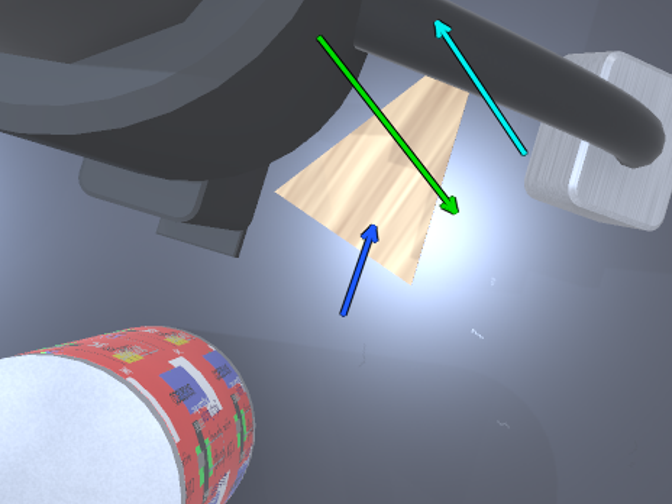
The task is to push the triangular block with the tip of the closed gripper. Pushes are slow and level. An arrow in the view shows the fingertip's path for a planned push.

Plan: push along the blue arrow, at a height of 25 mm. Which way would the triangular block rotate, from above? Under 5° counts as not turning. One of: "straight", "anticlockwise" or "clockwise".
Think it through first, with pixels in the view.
The push goes from [343, 313] to [373, 227].
In the view, it goes mostly up.
The center of mass is at [393, 172].
The push's line passes through the center of mass.
Pushing up, through the center of mass, slides it with almost no turn.
Answer: straight
